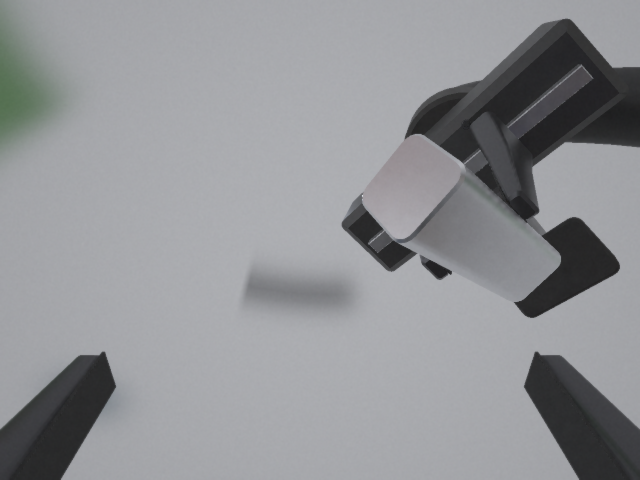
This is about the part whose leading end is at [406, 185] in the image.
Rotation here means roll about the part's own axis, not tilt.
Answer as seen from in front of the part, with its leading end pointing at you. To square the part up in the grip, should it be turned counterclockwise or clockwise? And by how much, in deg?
14° clockwise

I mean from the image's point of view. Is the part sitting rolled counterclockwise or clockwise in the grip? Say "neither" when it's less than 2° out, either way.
Counterclockwise

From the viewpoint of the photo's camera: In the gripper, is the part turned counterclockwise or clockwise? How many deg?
14° counterclockwise

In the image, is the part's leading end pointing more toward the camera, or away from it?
Toward
